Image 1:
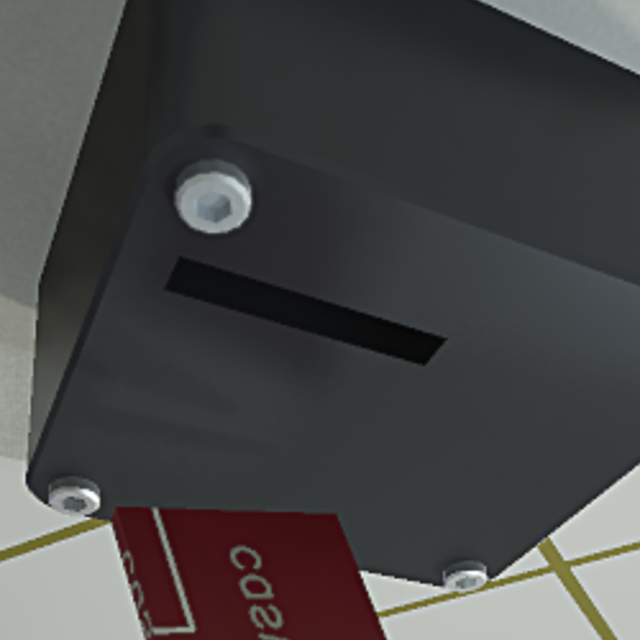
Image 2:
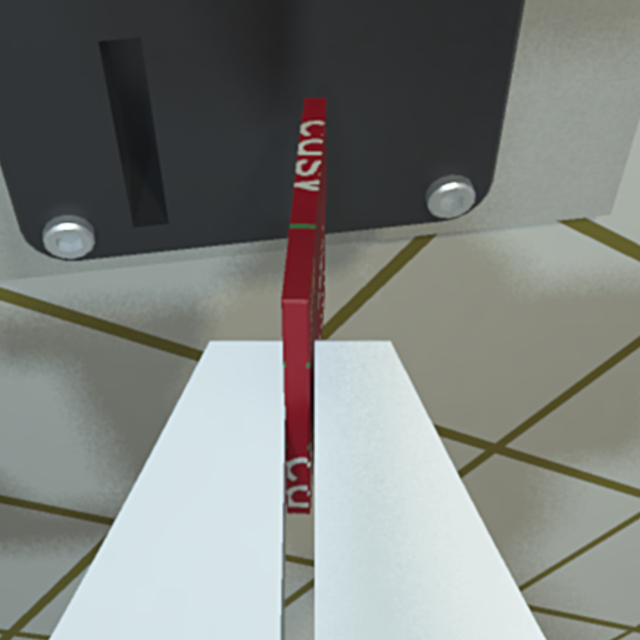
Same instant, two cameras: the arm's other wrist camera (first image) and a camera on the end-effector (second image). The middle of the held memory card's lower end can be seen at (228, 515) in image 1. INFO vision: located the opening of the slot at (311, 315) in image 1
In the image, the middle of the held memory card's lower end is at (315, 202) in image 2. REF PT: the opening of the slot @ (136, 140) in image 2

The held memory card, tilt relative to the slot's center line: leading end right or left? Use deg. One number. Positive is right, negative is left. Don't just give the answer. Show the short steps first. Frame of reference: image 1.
Leading end at (228, 515)
10 mm back along its center line: (256, 597)
If it were straight, that would be at (229, 606)
The difference has a component of 28.1 px right
At about 10.46 px/mm, that's 28.1 / 10.46 = 2.7 mm
Its rear end leans asin(2.7 / 10) = 16° that way, so its leading end points left
Final answer: -16

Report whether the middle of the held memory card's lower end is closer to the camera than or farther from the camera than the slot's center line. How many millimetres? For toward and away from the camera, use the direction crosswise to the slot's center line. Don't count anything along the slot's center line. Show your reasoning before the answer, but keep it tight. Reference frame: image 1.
Image 1: leading end at (228, 515), slot at (311, 315)
Image 2: leading end at (315, 202), slot at (136, 140)
Let g be the gap along the axis, d the offset away from image 1's camera, and s the offset to the right in image 1
s ≈ -8.3 mm
In image 1 it looks 18.2 mm out along the axis: 0.75 g + 0.66 d + 0.04 s = 18.2
In image 2 it looks 7.1 mm out along the axis: 0.66 g - 0.35 d - 0.66 s = 7.1
Solving: g = 10.8 mm, d = 15.8 mm
Final answer: farther, 15.8 mm

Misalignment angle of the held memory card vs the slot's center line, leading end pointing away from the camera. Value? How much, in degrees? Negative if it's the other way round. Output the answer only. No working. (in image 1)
5
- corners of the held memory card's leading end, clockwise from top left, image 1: (115, 505), (335, 512), (327, 525), (109, 519)
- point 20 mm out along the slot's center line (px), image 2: (146, 280)
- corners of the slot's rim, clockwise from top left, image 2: (98, 41), (140, 37), (168, 223), (133, 227)
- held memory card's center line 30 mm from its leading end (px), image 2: (298, 400)
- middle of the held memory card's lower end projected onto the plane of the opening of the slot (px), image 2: (301, 133)
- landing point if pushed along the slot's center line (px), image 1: (227, 425)

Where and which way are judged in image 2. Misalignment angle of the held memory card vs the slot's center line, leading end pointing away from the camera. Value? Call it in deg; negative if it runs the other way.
13

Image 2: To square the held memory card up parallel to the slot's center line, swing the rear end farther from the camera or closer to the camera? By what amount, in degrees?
farther, 13 degrees
